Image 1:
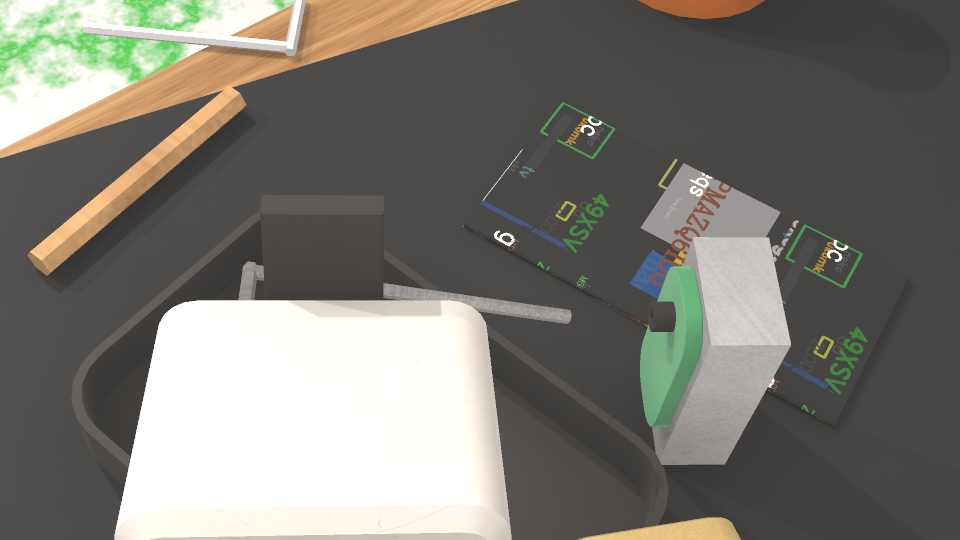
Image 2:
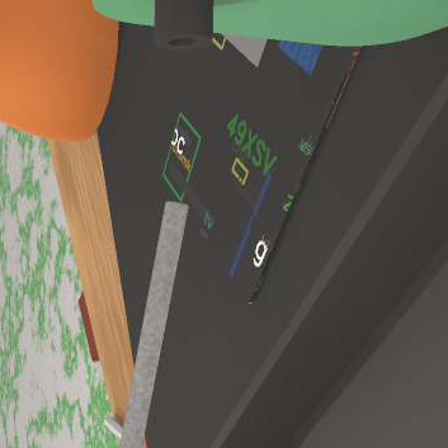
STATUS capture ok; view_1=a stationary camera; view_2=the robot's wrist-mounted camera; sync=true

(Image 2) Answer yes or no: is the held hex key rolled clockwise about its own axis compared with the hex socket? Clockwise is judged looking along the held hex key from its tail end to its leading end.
no

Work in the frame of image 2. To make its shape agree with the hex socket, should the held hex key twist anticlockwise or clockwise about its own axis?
clockwise

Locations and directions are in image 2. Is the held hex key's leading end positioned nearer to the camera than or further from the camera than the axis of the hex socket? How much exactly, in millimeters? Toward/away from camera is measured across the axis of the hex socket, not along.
nearer, 0.8 mm

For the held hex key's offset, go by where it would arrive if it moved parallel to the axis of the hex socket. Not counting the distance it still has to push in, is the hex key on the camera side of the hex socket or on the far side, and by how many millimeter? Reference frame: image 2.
On the camera side, 0.8 mm.

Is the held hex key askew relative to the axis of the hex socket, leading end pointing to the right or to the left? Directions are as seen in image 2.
right

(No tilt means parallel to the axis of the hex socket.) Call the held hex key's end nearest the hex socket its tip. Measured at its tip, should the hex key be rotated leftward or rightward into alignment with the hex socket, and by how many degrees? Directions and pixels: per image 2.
Leftward, 10°
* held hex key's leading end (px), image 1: (569, 317)
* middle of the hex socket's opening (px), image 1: (651, 316)
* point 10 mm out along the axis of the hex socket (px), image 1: (611, 316)
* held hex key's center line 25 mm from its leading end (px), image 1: (471, 303)
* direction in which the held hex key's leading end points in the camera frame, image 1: [0.97, 0.14, 0.19]
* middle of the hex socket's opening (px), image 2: (183, 42)
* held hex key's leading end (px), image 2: (177, 202)
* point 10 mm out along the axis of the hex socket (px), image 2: (181, 121)
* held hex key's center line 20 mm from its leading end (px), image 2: (149, 346)
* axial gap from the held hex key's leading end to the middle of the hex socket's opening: 20.7 mm
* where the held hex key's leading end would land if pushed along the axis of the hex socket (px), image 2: (179, 41)
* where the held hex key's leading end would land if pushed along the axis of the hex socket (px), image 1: (652, 317)
